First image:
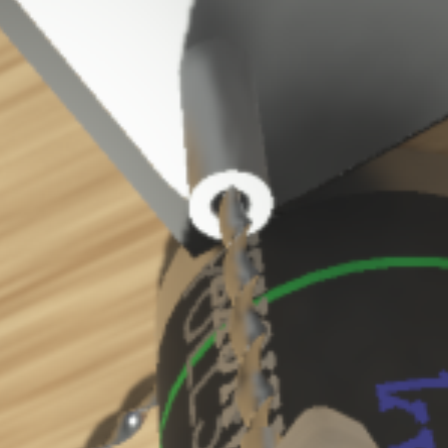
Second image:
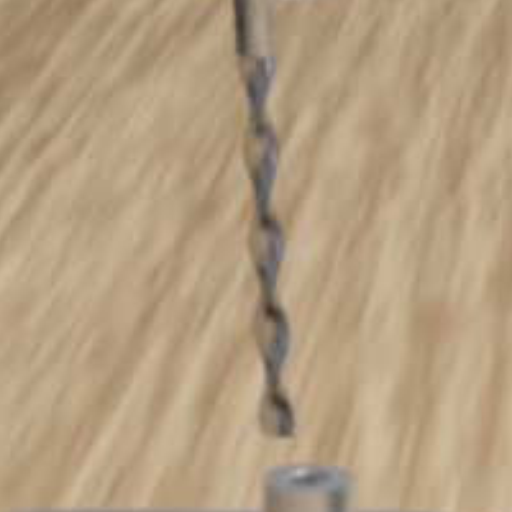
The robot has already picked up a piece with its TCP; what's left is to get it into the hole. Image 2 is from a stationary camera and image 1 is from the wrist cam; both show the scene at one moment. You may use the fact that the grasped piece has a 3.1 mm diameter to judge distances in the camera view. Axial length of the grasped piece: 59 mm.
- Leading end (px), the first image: [233, 199]
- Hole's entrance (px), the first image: [230, 205]
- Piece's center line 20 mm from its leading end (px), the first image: [249, 337]
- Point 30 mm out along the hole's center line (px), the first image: [256, 439]
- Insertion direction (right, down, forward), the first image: [-0.07, -0.50, 0.86]
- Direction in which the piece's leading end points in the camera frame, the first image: [-0.07, -0.45, 0.89]
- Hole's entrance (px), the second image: [307, 477]
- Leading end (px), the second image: [276, 435]
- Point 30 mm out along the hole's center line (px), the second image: [308, 129]
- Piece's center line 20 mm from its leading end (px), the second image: [263, 203]
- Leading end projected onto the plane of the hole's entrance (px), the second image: [276, 470]
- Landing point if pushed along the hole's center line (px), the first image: [230, 177]
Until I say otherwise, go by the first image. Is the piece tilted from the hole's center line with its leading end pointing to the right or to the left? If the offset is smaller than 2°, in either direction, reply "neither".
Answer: neither
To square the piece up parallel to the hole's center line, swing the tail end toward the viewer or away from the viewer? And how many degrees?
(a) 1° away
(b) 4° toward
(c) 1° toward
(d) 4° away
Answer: d
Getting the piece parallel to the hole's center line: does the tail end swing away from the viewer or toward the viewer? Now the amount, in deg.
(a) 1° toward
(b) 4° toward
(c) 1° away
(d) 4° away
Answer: d
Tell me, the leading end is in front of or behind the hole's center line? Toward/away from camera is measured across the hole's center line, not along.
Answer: In front
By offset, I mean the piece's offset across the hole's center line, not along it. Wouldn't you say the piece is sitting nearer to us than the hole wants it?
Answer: Yes
